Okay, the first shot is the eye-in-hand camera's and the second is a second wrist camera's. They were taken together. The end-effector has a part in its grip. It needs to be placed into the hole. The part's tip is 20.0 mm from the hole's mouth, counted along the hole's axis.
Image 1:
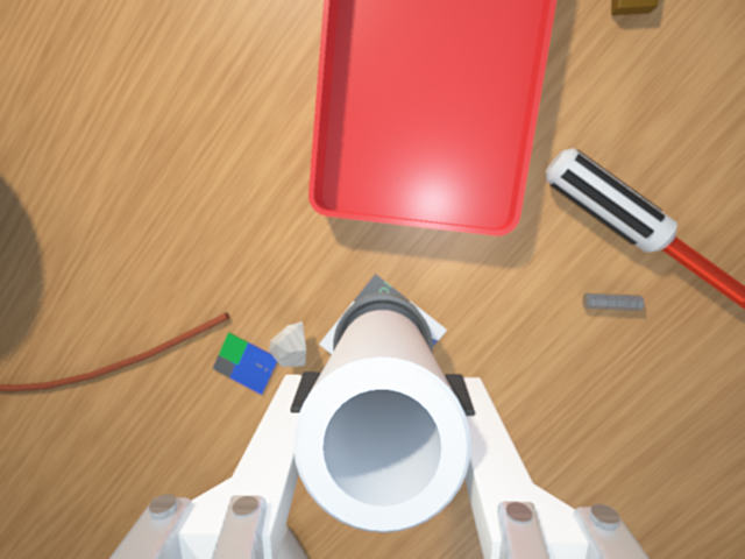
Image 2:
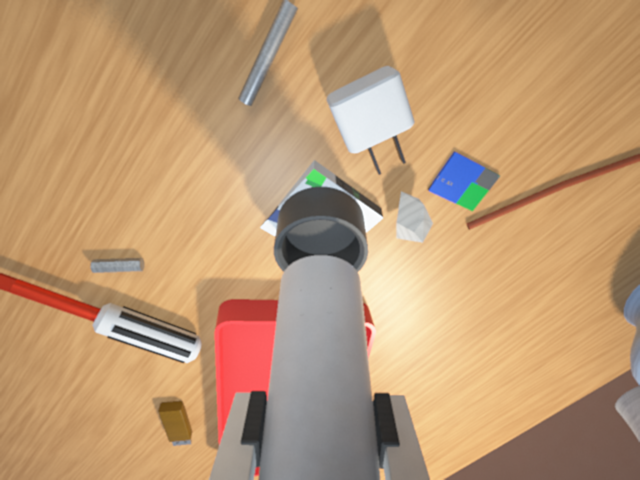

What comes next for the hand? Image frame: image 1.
It's lined up and straight, so push it straight in.
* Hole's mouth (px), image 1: [382, 345]
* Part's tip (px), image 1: [382, 353]
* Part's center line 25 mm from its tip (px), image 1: [382, 366]
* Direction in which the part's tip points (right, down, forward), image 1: [0.02, -0.03, 1.00]
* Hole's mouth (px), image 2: [320, 253]
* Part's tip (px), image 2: [320, 284]
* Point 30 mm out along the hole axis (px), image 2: [320, 300]
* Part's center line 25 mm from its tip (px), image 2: [320, 329]
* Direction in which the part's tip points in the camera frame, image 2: [0.01, -0.66, 0.75]
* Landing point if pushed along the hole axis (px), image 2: [320, 254]
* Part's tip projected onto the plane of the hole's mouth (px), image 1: [382, 344]
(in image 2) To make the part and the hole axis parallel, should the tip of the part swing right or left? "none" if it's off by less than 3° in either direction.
none
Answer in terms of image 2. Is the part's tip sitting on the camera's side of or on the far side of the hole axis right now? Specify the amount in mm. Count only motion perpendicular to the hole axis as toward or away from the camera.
0.5 mm to the far side
